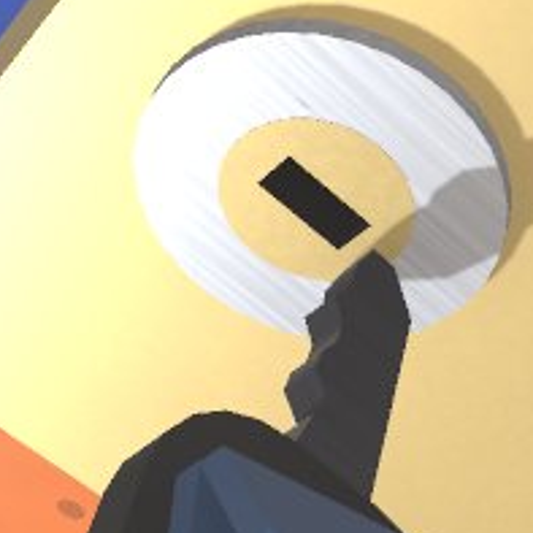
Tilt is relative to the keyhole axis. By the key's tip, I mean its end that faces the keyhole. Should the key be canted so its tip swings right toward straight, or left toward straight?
Right
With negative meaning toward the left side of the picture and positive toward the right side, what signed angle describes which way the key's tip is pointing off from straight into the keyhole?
-2°
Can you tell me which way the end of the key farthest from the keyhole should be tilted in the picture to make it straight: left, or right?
Left
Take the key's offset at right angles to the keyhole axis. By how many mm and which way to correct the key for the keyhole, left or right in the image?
4 mm left
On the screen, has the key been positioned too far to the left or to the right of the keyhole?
It has been positioned too far to the right.
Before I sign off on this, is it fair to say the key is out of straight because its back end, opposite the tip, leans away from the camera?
No
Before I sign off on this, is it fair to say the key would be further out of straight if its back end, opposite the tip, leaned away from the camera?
No
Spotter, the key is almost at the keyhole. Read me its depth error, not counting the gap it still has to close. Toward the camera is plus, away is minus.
-3 mm
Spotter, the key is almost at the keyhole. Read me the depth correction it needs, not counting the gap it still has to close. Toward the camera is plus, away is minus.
+3 mm
